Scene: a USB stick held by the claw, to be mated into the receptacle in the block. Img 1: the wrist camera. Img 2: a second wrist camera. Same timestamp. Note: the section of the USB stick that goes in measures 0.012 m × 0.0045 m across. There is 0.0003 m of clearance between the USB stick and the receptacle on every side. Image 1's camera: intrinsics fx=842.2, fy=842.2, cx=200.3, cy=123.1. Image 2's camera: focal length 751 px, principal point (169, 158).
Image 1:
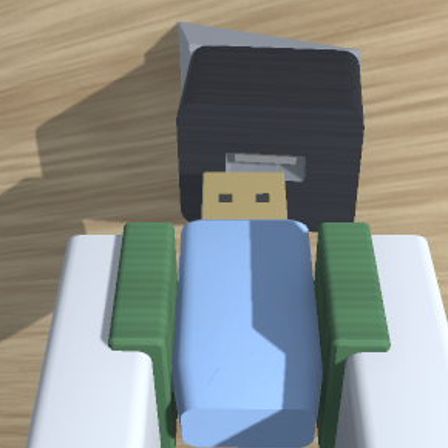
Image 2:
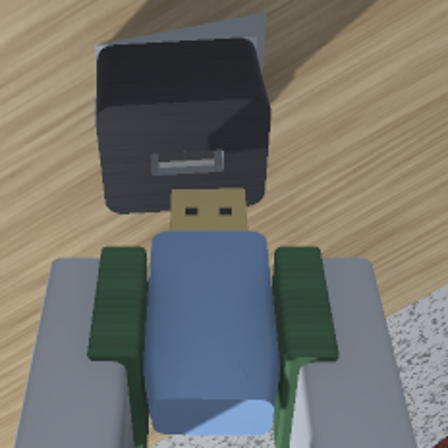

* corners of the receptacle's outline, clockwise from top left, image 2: (149, 154), (224, 149), (223, 171), (151, 175)
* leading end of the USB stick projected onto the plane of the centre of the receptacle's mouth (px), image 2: (204, 170)
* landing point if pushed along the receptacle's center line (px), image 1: (246, 155)
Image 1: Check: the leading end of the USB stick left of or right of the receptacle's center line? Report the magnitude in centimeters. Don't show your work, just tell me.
left, 0.31 cm
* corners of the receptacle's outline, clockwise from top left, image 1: (225, 152), (306, 156), (304, 181), (225, 177)
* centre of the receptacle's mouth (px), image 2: (187, 162)
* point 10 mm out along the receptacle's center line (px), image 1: (261, 208)
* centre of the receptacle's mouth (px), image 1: (265, 167)
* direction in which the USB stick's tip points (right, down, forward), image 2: [0.03, -0.62, 0.78]
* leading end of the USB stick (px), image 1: (243, 182)
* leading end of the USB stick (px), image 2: (208, 198)
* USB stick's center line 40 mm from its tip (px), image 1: (247, 423)
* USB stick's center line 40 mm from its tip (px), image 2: (212, 412)
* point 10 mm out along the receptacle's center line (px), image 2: (192, 204)
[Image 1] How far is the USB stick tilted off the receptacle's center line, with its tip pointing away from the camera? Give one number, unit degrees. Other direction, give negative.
-3.3
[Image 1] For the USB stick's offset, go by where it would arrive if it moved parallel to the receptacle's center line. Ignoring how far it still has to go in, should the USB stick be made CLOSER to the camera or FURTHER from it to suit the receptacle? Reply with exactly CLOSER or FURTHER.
FURTHER
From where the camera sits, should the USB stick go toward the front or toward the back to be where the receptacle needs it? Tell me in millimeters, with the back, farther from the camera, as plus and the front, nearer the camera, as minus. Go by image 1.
+1.9 mm
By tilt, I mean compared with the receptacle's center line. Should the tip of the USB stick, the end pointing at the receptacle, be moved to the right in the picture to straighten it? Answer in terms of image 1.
Yes
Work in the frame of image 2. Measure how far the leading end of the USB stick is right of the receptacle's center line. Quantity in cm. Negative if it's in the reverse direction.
0.27
